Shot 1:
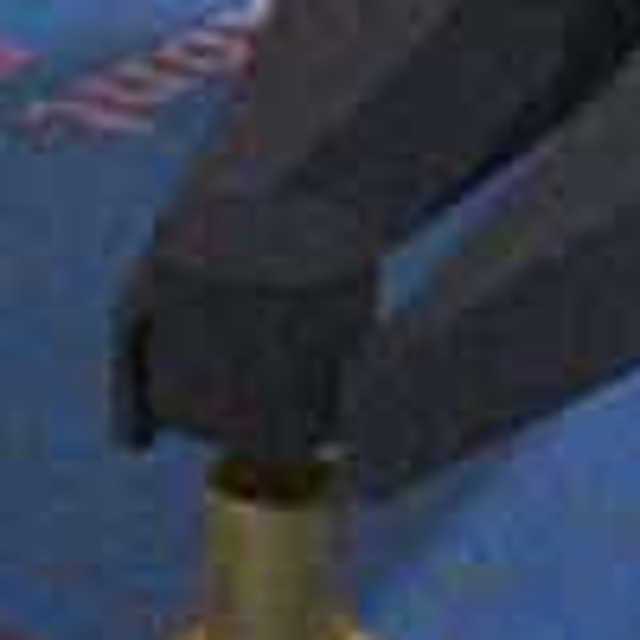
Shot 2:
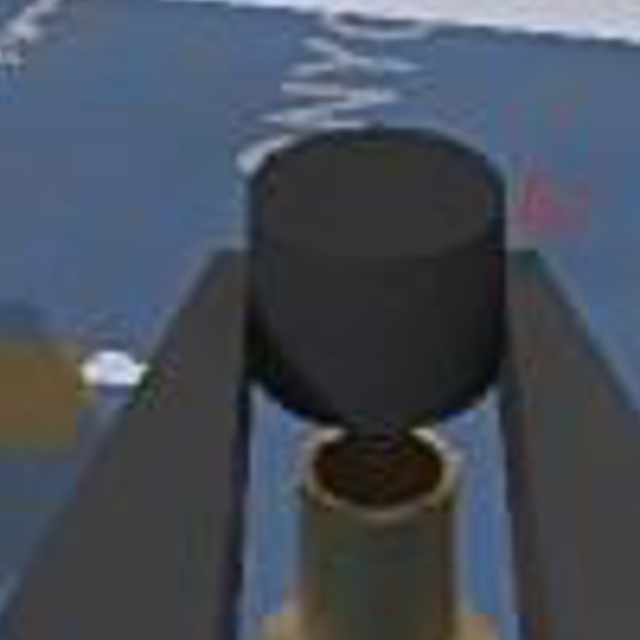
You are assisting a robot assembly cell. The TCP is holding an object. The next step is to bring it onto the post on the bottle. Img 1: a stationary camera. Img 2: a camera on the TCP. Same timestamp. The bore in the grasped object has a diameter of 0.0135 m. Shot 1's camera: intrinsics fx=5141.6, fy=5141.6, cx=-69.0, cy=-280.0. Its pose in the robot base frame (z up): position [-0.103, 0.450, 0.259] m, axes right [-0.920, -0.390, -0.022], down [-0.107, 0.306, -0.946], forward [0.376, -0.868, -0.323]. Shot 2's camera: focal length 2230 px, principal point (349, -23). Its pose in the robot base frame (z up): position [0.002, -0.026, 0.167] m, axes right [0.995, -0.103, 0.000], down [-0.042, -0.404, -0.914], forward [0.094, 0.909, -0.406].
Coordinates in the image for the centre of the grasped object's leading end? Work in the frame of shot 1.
(262, 404)
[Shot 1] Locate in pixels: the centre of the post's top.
(274, 475)
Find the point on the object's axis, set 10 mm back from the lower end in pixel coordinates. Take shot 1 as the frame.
(264, 286)
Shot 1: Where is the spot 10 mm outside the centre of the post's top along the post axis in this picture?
(274, 360)
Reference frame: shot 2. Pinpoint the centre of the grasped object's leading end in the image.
(376, 360)
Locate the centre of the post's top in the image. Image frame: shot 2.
(378, 466)
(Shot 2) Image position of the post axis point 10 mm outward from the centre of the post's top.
(379, 348)
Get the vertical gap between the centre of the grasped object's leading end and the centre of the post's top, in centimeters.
0.74 cm
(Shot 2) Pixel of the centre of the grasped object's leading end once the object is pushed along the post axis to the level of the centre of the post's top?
(376, 445)
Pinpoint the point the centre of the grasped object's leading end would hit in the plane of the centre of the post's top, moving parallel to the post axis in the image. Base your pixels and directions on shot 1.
(262, 488)
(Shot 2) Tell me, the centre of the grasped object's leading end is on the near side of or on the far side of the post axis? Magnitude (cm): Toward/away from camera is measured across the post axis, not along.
far side, 0.25 cm
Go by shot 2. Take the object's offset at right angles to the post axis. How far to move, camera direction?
2.5 mm toward the camera.
